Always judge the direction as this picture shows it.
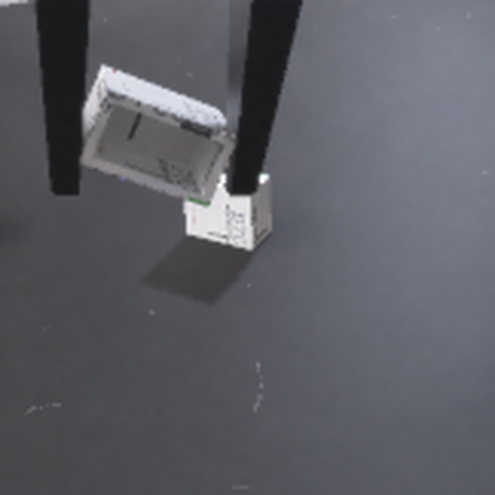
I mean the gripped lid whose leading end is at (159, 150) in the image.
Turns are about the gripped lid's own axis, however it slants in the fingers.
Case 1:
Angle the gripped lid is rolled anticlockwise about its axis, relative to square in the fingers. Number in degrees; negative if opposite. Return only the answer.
-19
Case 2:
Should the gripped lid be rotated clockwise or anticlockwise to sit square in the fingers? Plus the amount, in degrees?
19 degrees anticlockwise
